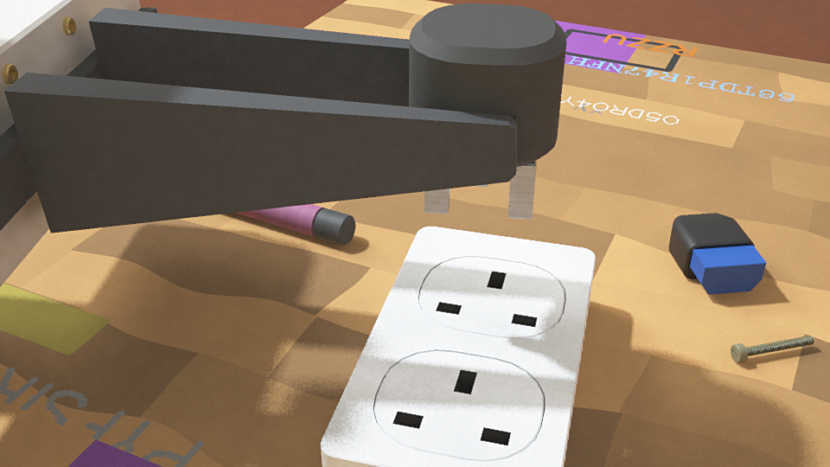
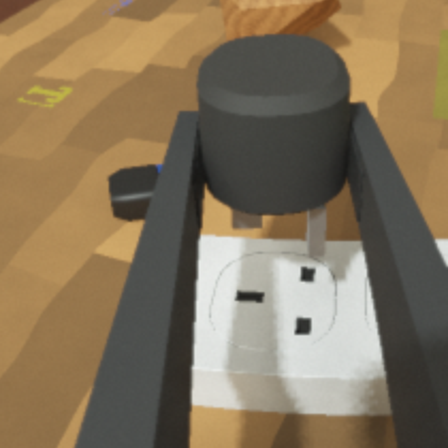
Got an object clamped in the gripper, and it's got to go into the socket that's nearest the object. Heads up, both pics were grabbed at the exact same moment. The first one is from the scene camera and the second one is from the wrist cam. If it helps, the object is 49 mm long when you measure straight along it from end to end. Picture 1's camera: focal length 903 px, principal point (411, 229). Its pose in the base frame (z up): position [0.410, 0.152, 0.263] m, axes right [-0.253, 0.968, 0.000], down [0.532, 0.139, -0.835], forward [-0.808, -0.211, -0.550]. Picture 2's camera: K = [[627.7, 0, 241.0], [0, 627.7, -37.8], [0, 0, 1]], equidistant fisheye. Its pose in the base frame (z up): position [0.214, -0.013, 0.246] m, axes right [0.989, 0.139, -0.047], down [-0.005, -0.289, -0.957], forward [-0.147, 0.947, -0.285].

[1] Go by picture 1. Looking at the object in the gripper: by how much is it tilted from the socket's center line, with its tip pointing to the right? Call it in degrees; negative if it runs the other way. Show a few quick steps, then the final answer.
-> Tip at (480, 194)
30 mm back along its center line: (485, 94)
If it were straight, that would be at (485, 93)
The difference has a component of 0.1 px to the left
At about 3.92 px/mm, that's 0.1 / 3.92 = 0.0 mm
Its back end leans asin(0.0 / 30) = 0° that way
So: 0

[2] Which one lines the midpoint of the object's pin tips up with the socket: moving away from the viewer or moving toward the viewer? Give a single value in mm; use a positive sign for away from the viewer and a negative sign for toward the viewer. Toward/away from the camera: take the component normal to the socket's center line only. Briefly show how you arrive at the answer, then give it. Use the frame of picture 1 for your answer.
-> Picture 1: tip at (480, 194), socket at (492, 294)
Picture 2: tip at (275, 224), socket at (274, 298)
Let g be the gap along the axis, d the offset away from picture 1's camera, and s the offset to the right in picture 1
s ≈ -5.0 mm
In picture 1 it looks 27.2 mm out along the axis: 0.8 g + 0.61 d + 0.01 s = 27.2
In picture 2 it looks 0.9 mm across the axis (right is positive): -1.0 d - 0.04 s = 0.9
Solving: g = 34.6 mm, d = -0.7 mm
So: +0.7

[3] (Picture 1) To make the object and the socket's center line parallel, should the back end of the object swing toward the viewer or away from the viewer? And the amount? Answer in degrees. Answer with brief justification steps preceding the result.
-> If it were straight, the object would be seen about 59° from end-on
It's seen about 59° from end-on
Its back end leans 59 - 59 = 0°
So: 0°

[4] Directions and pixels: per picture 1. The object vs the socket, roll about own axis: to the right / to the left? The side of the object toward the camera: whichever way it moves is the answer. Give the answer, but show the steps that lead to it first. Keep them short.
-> Across its tip, its midline runs from (428, 191) to (532, 197)
Matched to the socket, that would run from (430, 187) to (531, 201)
So it's rolled about 8° to the right
So: right
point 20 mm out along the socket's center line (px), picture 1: (495, 238)
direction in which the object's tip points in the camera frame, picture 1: [0.00, 0.83, 0.56]
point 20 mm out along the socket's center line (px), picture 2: (273, 251)
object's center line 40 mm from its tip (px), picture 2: (273, 94)
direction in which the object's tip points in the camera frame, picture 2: [0.04, 0.96, 0.29]
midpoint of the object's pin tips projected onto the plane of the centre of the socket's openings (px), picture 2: (277, 309)
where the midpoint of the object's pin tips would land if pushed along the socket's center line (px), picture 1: (475, 295)

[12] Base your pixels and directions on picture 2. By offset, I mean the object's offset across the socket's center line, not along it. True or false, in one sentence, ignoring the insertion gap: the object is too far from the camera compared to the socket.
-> False, it is not too far from the camera.

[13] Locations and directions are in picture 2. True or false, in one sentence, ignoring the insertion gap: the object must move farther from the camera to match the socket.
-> True, it must move farther from the camera.
